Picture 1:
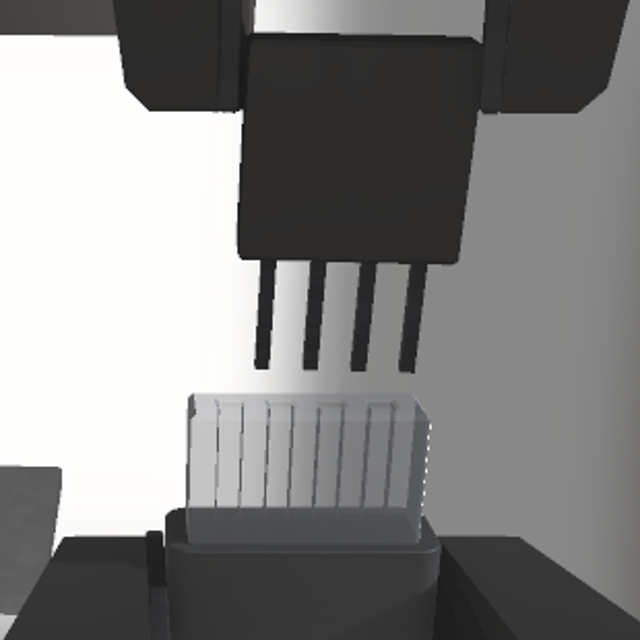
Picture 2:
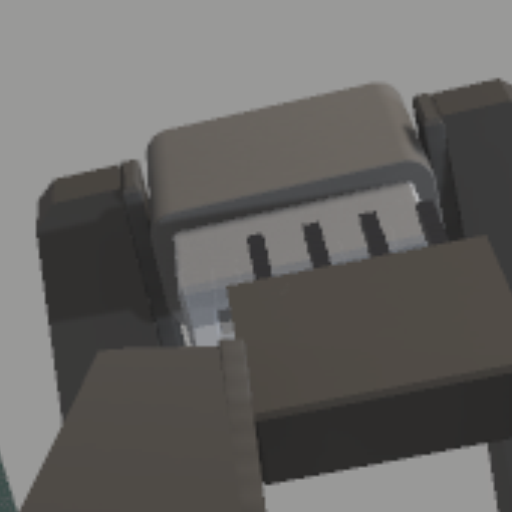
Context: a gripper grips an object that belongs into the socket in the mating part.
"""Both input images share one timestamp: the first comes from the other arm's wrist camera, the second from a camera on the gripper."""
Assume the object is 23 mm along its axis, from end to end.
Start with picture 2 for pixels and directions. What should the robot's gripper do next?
Swing the object's rear end 5° closer to the camera, pivoting on its leading end. Shift the object 2.8 mm left and 5.2 mm farther from the camera. Then push it straight in.

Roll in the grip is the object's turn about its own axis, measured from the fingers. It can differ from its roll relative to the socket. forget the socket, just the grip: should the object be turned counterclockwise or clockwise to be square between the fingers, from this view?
clockwise

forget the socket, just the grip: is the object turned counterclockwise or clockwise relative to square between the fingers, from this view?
counterclockwise
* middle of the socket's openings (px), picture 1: (306, 403)
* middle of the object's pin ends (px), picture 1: (333, 368)
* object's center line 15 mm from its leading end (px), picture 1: (353, 158)
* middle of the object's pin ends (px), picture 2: (340, 225)
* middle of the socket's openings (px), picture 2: (313, 304)
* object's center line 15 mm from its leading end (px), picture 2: (378, 350)
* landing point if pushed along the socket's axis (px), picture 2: (338, 219)
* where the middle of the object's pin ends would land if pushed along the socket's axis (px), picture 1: (333, 382)

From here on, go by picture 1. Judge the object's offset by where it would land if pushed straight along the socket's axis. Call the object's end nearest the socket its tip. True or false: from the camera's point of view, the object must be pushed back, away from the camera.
False

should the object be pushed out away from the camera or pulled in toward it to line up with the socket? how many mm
pulled in toward the camera, 5.6 mm

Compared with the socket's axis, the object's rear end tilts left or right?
right

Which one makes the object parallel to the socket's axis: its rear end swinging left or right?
left
